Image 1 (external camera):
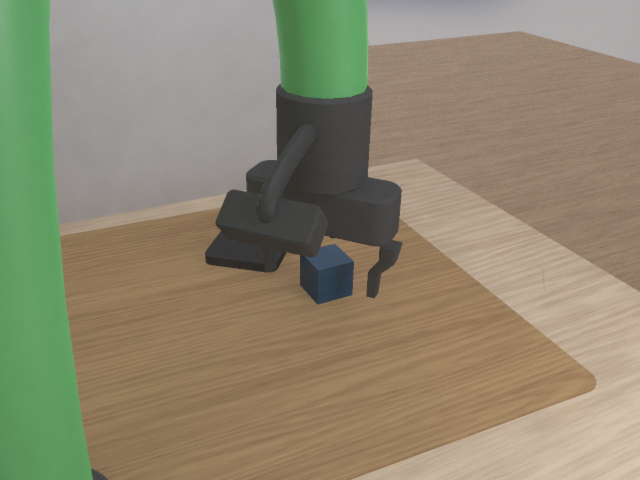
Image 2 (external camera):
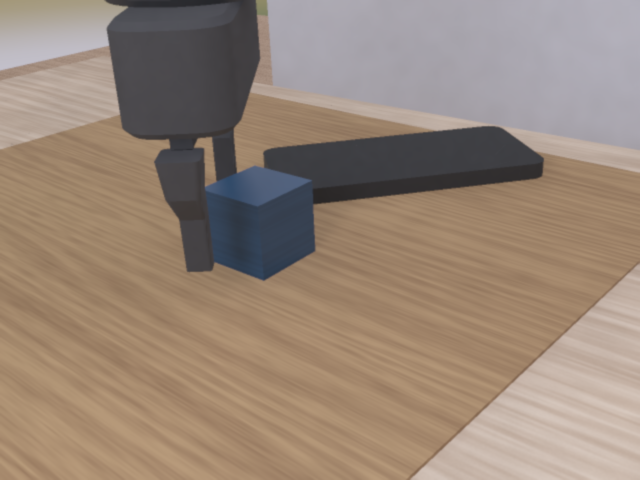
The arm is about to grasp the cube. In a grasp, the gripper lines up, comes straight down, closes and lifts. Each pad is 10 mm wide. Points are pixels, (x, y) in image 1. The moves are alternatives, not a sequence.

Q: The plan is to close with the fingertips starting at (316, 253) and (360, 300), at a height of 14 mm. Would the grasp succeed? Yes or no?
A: Yes

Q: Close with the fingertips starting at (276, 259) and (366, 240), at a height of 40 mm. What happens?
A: The fingers miss it, and close on air.

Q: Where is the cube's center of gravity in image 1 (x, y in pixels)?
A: (326, 273)

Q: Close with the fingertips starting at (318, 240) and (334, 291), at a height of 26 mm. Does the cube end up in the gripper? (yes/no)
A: yes

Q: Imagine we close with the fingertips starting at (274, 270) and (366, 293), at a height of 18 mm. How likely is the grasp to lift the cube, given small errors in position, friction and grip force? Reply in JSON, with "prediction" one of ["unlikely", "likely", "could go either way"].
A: {"prediction": "unlikely"}

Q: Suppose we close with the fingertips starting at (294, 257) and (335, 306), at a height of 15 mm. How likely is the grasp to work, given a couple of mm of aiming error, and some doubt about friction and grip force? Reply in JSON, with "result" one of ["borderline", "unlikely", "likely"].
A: {"result": "likely"}

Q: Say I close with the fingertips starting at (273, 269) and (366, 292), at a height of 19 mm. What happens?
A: It slips out as the fingers close.

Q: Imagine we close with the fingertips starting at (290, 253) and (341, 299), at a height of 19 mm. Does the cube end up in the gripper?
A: Yes

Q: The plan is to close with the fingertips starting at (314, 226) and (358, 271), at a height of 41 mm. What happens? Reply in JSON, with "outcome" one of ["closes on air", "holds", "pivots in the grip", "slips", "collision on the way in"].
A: {"outcome": "closes on air"}

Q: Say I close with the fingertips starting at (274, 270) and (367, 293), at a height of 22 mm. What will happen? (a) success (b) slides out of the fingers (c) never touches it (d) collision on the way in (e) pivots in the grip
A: b

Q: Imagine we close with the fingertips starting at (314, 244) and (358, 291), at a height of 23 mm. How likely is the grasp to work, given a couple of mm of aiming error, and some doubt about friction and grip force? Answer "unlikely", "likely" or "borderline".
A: likely

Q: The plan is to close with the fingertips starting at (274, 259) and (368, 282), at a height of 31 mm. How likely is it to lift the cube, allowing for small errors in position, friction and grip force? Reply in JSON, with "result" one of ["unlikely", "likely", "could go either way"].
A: {"result": "unlikely"}
